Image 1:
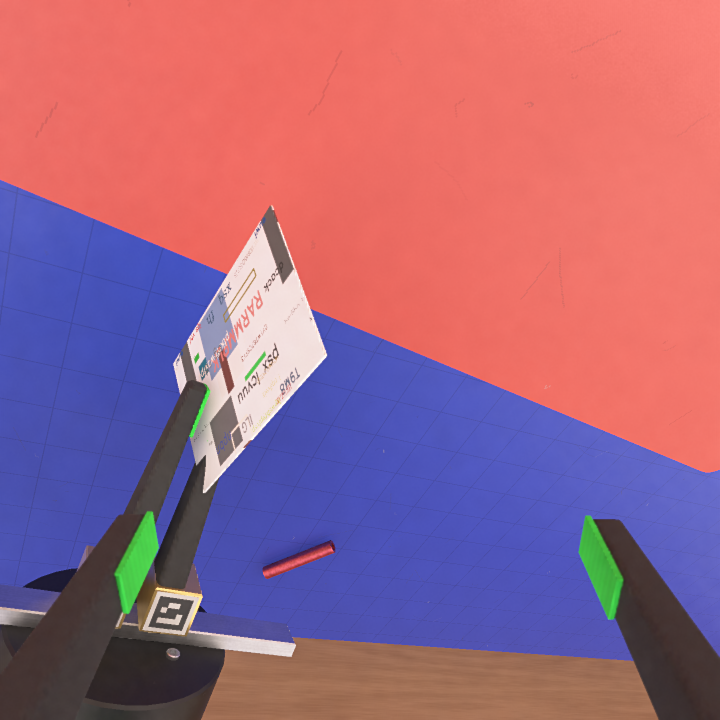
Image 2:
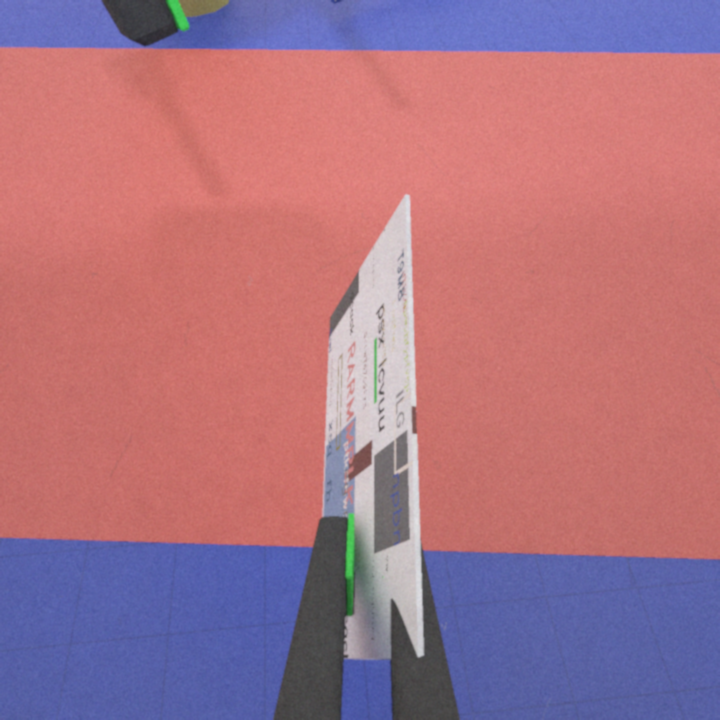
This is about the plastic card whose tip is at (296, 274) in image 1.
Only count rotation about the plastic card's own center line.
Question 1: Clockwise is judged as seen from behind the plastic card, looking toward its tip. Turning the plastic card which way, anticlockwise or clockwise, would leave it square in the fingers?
Anticlockwise
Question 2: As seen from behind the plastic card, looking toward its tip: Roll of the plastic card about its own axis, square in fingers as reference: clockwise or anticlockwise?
Clockwise
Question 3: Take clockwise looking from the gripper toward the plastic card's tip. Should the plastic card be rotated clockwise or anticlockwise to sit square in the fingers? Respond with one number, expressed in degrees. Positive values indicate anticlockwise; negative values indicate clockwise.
20
